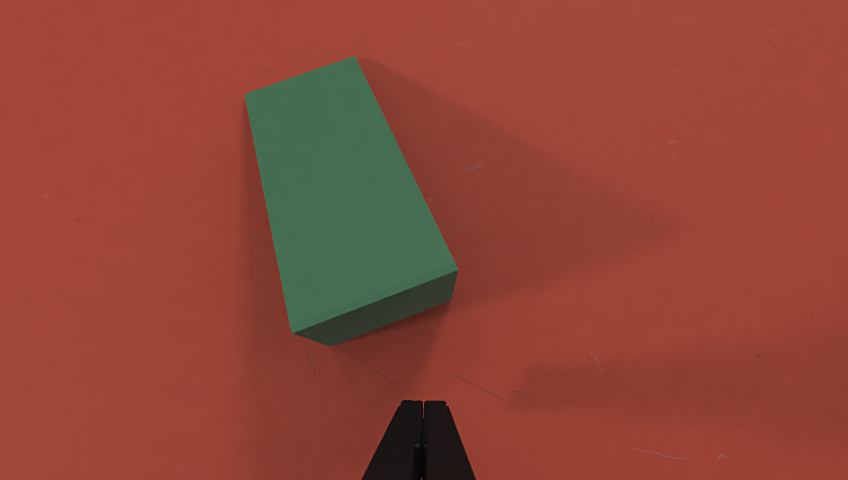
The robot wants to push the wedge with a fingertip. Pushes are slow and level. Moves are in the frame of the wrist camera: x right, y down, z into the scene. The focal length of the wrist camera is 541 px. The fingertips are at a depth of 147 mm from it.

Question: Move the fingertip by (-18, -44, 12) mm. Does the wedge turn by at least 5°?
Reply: No
